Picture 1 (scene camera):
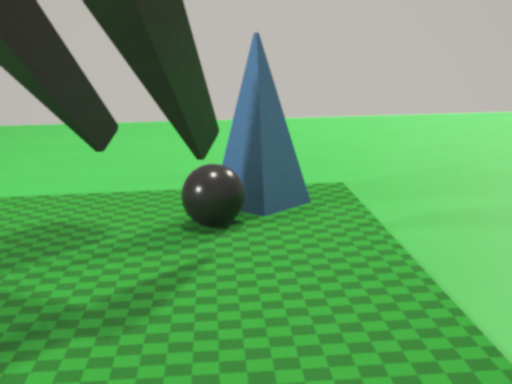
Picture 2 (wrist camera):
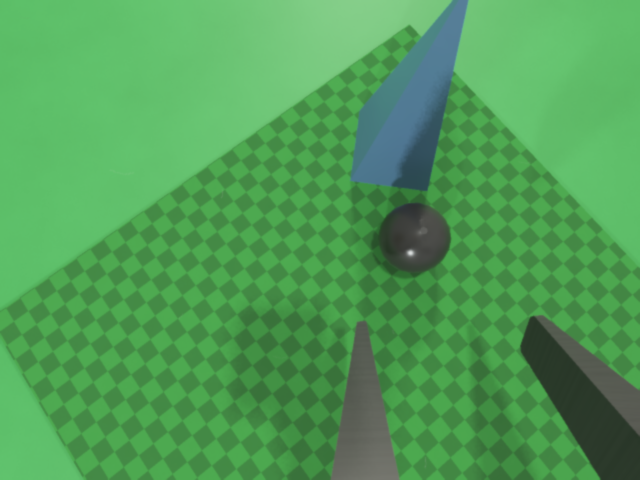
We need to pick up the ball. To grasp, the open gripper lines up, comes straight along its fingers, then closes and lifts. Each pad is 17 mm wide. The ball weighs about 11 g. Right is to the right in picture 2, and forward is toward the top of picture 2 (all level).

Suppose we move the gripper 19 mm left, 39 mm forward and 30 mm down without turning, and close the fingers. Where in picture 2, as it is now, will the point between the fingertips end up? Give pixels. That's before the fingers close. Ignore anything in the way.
(374, 241)

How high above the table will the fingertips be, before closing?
19 mm

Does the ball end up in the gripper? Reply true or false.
false

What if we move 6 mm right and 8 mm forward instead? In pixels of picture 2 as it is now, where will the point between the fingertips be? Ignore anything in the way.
(459, 312)

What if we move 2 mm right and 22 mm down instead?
(431, 330)
